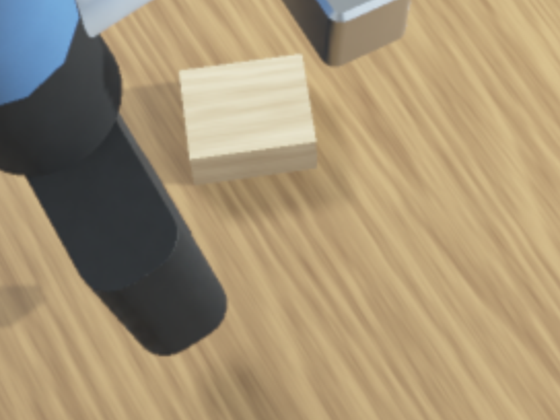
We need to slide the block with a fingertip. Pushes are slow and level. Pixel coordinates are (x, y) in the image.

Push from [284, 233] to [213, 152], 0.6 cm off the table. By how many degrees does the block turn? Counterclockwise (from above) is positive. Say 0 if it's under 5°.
-21
